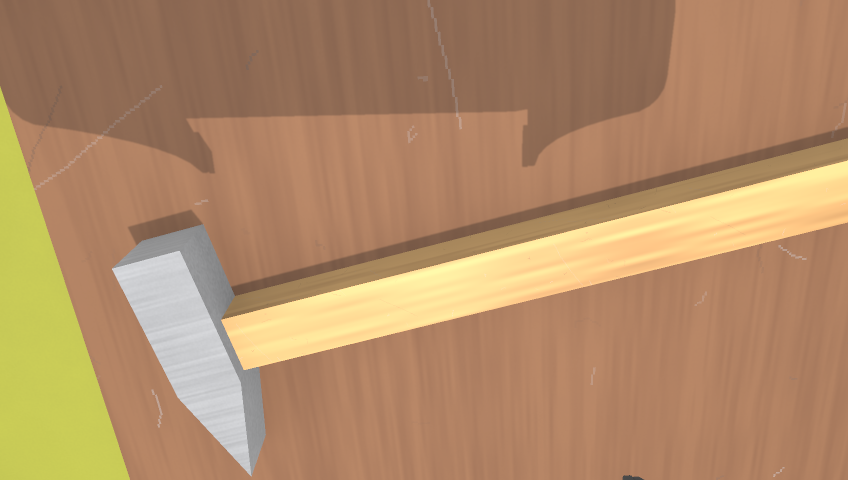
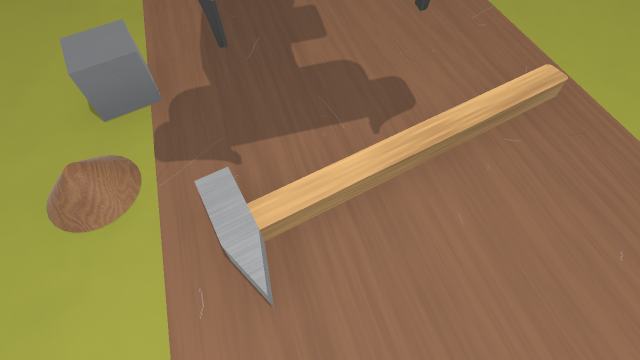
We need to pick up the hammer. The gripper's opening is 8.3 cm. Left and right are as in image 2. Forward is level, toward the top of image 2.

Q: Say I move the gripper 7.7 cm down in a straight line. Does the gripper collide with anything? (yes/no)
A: no
